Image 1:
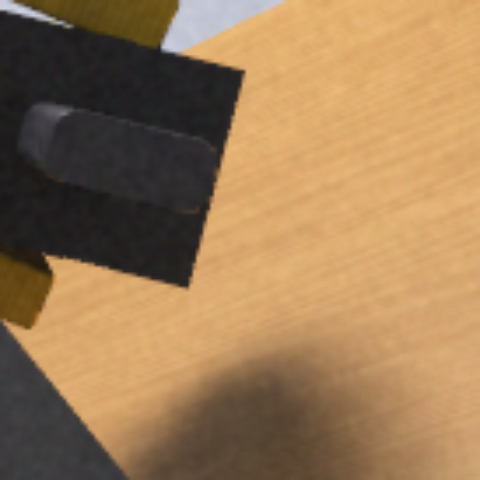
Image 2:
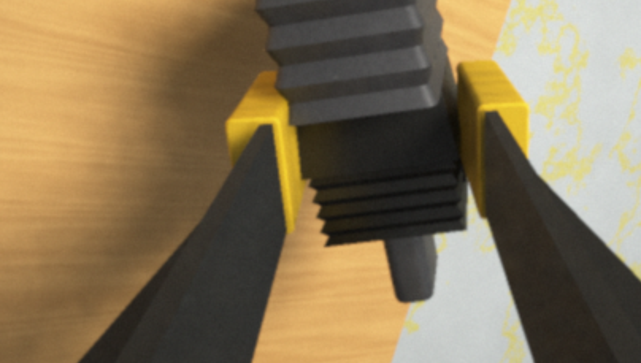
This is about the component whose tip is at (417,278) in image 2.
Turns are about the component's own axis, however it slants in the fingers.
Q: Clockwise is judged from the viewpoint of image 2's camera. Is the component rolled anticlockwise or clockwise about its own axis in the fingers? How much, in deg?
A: 8° clockwise

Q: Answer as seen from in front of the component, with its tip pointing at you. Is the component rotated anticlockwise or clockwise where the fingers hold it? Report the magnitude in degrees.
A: 8° anticlockwise

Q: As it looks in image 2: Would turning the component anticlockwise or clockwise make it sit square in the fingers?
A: anticlockwise

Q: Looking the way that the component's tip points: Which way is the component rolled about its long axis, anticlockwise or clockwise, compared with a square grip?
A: clockwise
